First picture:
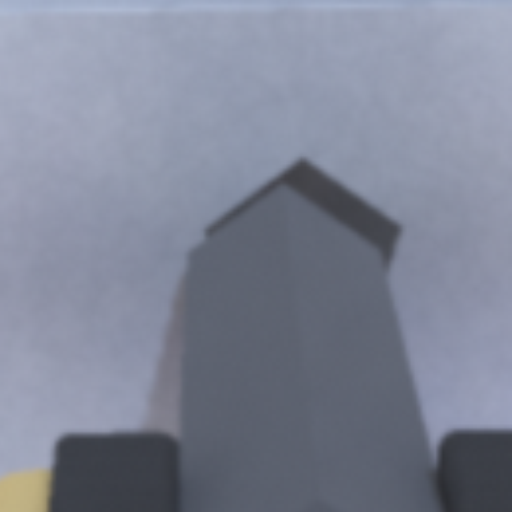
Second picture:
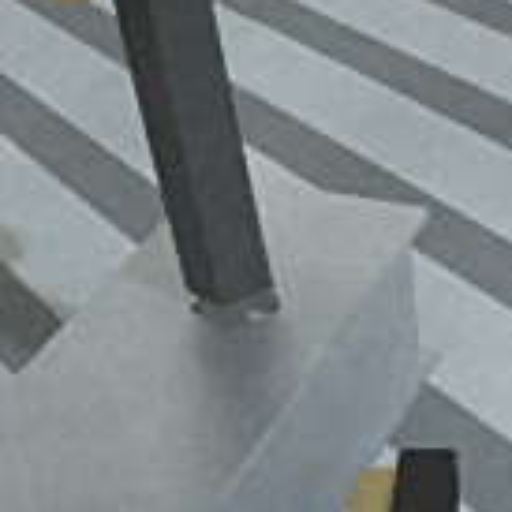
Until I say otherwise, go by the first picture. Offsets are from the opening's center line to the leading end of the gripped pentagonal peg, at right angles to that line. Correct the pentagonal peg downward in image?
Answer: No
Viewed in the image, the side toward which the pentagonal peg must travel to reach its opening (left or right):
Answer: Right
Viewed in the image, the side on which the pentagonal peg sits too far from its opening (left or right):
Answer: Left
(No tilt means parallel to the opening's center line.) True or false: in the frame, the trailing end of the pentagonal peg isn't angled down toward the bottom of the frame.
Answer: False
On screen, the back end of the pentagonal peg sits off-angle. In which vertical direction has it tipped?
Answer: Down
